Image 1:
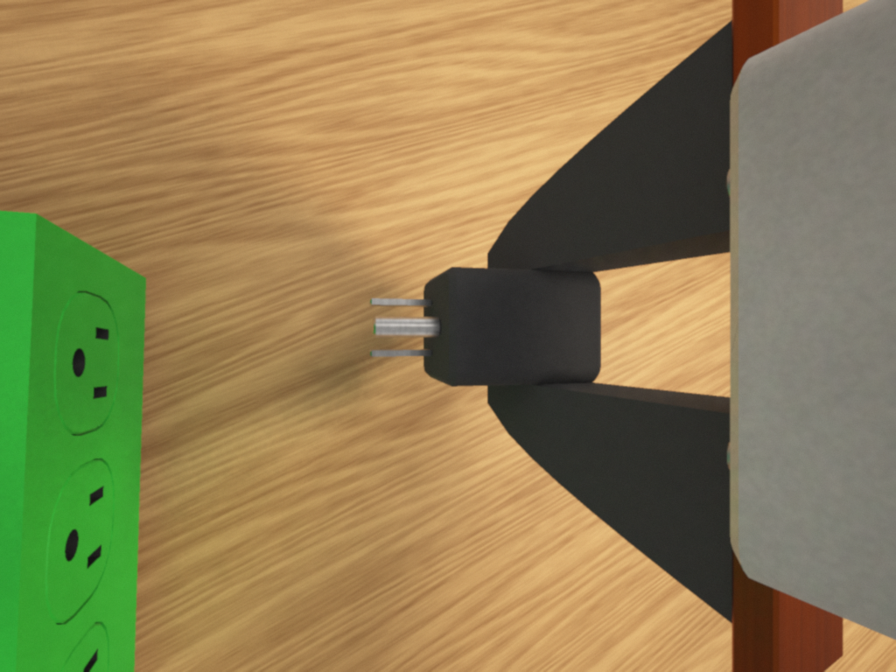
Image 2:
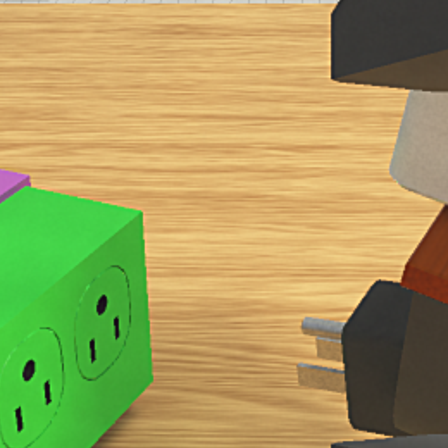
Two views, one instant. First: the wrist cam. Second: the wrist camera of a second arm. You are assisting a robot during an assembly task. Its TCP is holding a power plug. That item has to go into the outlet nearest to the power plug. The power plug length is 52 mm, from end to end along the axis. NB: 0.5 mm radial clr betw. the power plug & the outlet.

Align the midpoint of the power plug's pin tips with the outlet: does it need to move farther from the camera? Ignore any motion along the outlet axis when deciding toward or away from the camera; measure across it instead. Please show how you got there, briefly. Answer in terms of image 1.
Image 1: tip at (370, 327), outlet at (91, 362)
Image 2: tip at (305, 344), outlet at (103, 323)
Let g be the gap along the axis, d the offset away from image 1's camera, and s the offset downward in image 1
s ≈ -8.1 mm
In image 1 it looks 52.6 mm out along the axis: 0.94 g + 0.33 d + 0.01 s = 52.6
In image 2 it looks -8.1 mm across the axis (down is positive): 0.77 d + 0.64 s = -8.1
Solving: g = 57.4 mm, d = -3.8 mm
Answer: Yes

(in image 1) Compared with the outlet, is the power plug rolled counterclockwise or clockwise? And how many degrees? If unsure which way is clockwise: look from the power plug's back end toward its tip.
Counterclockwise, 3 deg

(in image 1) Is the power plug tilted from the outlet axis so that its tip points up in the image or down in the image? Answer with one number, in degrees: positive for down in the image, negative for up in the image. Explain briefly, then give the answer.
Tip at (370, 327)
50 mm back along its center line: (561, 328)
If it were straight, that would be at (553, 330)
The difference has a component of 1.6 px up in the image
At about 3.7 px/mm, that's 1.6 / 3.7 = 0.4 mm
Its back end leans asin(0.4 / 50) = 0° that way
Answer: 0

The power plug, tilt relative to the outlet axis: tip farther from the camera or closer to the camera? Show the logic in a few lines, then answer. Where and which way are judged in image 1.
If it were straight, the power plug would be seen about 99° from end-on
It's seen about 94° from end-on
Its back end leans 99 - 94 = 5° closer to the camera, so its tip points farther from the camera
Answer: Farther
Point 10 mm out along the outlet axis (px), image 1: (147, 362)
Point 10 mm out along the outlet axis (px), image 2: (134, 331)
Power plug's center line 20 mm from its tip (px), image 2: (378, 356)
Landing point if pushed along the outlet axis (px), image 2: (117, 296)
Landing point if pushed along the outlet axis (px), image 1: (84, 322)

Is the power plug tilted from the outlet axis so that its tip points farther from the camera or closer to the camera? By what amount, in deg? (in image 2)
Farther, 3 deg

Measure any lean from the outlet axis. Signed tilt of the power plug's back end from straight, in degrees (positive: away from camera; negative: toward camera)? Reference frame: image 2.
-3°
